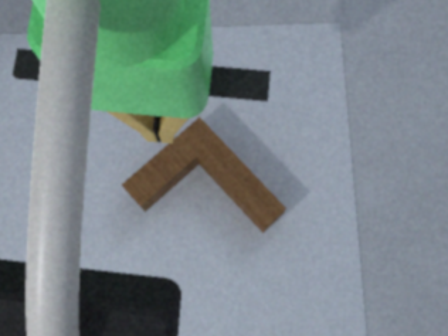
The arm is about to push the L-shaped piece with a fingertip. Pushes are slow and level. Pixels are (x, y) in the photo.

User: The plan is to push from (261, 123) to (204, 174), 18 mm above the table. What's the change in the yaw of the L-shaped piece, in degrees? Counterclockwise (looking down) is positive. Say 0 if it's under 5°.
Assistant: 0
